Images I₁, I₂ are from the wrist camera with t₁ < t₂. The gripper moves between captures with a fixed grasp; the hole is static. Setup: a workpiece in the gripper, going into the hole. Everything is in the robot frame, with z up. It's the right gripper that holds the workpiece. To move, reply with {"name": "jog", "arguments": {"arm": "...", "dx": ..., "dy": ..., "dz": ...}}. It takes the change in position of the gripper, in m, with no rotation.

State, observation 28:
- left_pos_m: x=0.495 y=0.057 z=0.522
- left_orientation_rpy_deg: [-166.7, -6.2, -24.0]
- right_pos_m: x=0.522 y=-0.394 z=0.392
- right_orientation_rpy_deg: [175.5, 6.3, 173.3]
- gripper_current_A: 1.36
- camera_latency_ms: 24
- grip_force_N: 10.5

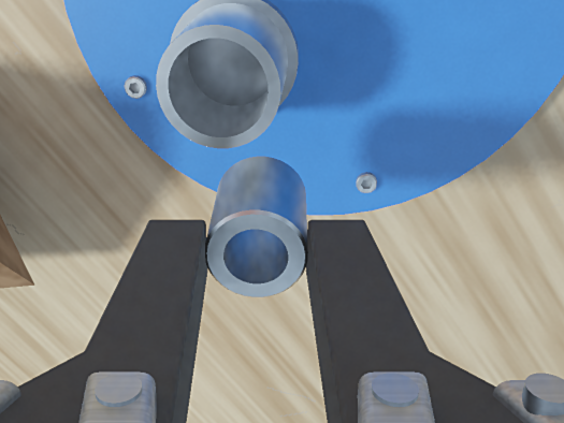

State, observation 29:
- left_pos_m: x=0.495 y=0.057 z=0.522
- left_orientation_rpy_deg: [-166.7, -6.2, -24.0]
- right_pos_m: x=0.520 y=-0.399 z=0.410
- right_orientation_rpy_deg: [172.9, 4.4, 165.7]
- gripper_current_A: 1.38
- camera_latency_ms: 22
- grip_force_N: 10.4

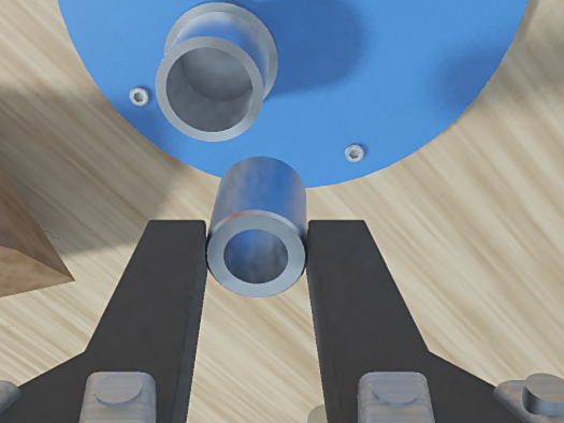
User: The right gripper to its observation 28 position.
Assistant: {"name": "jog", "arguments": {"arm": "right", "dx": 0.002, "dy": 0.005, "dz": -0.018}}
